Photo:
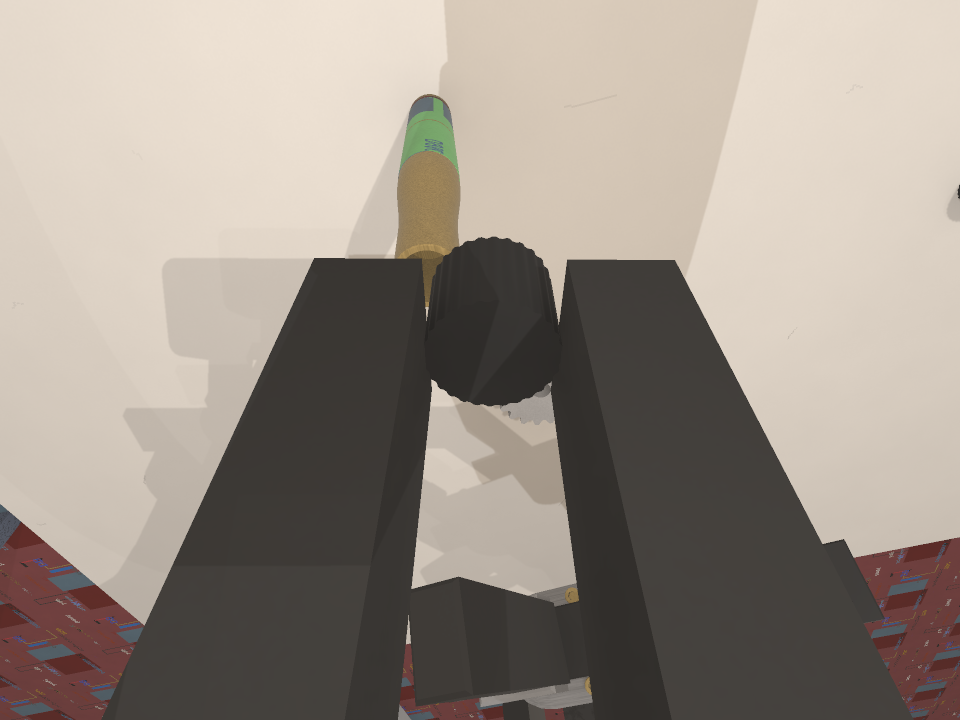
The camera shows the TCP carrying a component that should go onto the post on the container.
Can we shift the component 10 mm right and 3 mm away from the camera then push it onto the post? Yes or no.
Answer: No. That move goes the wrong way. Tilt the component's rear end 5° right and 5° towards the camera, pivoting on its leading end. Move the component 10 mm left and 3 mm away from the camera. Then guide it straight on.
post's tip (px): [427, 277]
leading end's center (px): [491, 290]
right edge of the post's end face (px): [462, 274]
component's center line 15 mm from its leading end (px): [492, 355]
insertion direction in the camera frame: [-0.07, -0.58, 0.81]
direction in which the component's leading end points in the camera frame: [0.00, -0.66, 0.75]
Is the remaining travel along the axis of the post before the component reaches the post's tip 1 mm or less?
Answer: no
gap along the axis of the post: 12 mm
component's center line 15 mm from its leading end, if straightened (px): [501, 346]
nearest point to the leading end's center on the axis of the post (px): [426, 312]
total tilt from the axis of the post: 7°
